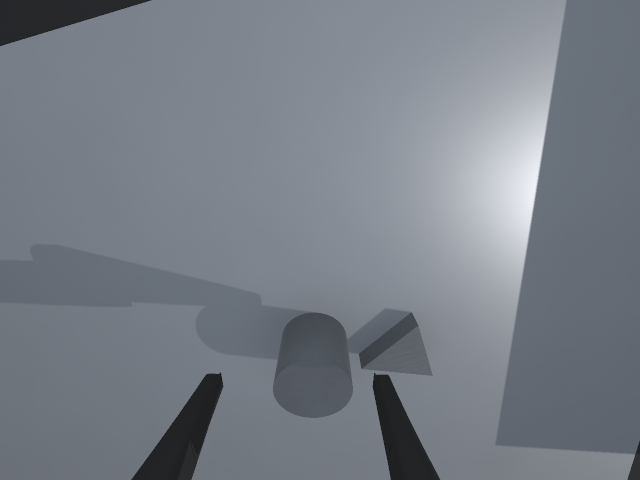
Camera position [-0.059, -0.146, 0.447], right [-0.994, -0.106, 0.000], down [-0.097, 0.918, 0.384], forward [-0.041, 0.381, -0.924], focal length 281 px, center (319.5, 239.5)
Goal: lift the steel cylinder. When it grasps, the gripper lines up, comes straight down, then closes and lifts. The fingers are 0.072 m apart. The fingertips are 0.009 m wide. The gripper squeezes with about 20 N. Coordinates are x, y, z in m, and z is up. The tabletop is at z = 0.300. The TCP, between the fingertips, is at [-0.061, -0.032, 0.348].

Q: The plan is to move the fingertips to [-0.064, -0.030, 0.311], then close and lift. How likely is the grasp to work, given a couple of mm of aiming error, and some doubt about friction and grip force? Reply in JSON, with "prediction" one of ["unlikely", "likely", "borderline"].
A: {"prediction": "borderline"}

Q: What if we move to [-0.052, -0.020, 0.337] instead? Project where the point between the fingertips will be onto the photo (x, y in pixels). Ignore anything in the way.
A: [281, 377]

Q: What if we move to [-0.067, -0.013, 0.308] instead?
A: [310, 349]

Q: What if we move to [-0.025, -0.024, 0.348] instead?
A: [223, 387]

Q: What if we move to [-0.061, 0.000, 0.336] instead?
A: [295, 403]

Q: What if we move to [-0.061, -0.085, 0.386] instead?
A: [302, 355]

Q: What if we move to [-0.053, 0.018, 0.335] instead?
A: [280, 422]
